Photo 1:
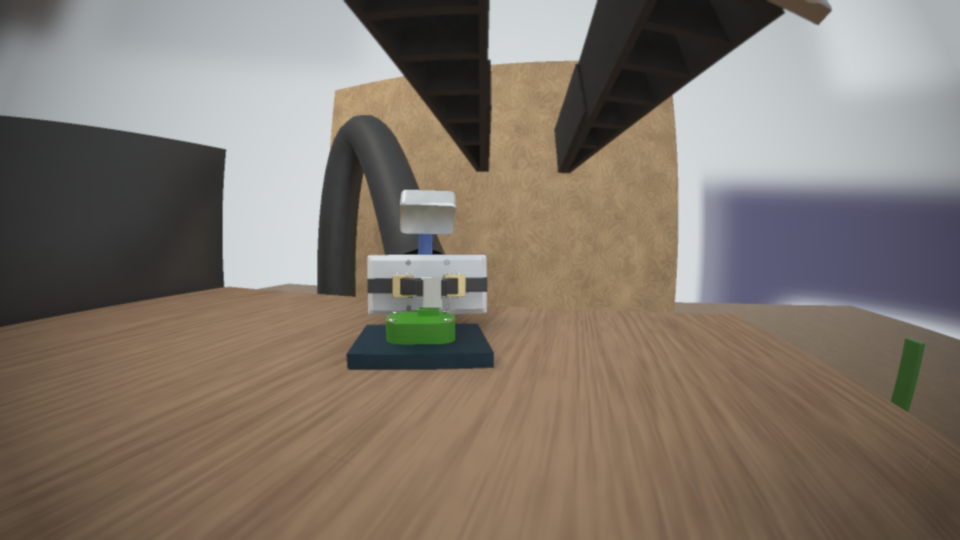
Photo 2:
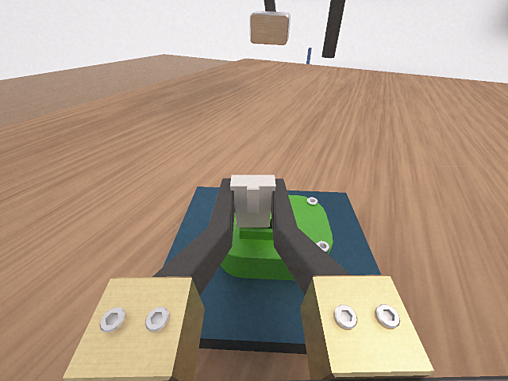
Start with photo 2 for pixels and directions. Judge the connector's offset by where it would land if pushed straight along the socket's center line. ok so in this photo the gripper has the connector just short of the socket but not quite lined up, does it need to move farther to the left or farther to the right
farther to the right
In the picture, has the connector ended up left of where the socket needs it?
Yes
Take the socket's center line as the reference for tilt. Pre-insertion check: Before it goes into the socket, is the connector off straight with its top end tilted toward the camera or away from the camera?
Its top end is tilted 5° toward the camera.
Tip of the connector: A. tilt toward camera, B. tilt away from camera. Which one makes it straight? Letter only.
A
